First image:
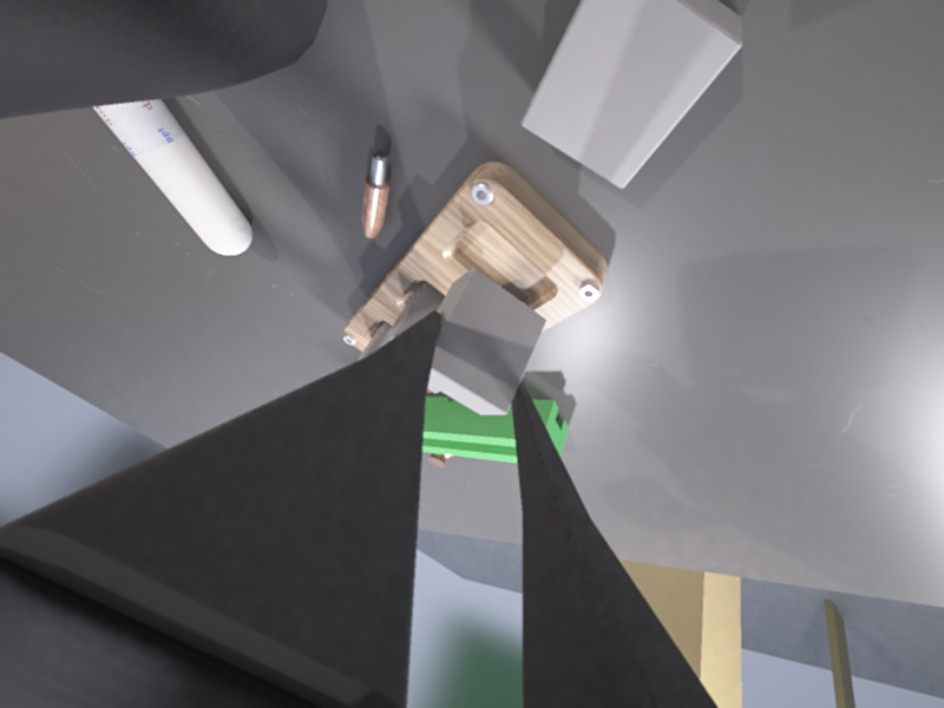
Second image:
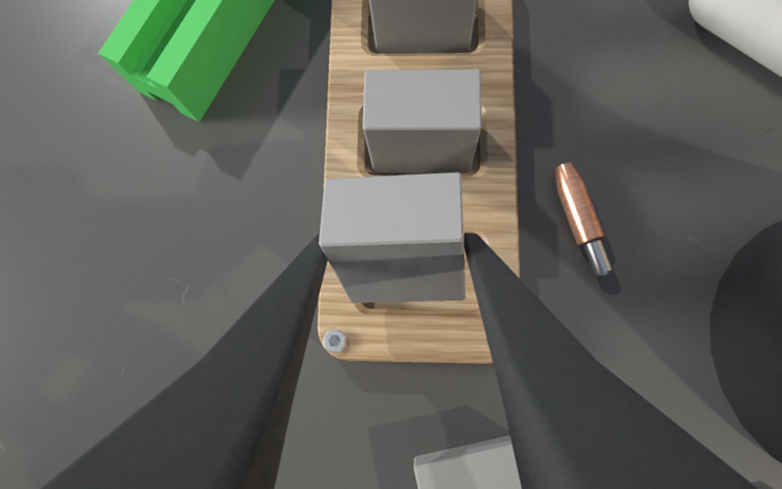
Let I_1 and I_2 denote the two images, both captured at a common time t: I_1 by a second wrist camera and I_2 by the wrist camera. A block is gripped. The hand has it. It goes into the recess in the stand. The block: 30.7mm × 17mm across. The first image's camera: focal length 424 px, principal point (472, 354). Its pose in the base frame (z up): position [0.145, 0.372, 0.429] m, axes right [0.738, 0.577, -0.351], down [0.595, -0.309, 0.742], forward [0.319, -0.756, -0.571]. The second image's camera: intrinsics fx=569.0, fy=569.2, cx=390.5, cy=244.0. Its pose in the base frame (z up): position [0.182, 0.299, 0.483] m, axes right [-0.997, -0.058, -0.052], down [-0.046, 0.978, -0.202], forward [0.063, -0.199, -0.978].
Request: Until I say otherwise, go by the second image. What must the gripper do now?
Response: Tilt the block's back end 5° right and 15° down in the image, pivoting on its leading end. Move the block 4 mm right and 2 mm up in the image. Then push it straight in.
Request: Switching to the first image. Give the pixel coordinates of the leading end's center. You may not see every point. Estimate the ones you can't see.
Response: (499, 300)
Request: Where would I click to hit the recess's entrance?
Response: (499, 273)
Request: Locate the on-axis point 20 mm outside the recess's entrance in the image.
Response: (480, 311)
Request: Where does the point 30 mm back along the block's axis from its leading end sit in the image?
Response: (462, 377)
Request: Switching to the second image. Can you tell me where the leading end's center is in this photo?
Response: (407, 272)
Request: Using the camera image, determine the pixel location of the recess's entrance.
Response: (420, 271)
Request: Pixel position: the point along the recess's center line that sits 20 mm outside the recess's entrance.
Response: (420, 259)
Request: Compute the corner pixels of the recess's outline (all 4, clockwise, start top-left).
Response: (361, 233), (481, 234), (482, 309), (358, 308)
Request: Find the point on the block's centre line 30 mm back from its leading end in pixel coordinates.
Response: (393, 219)
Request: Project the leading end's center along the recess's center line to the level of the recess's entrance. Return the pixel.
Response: (408, 279)
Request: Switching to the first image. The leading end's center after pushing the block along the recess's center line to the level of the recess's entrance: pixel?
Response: (511, 276)
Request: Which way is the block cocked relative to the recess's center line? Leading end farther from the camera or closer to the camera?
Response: Closer
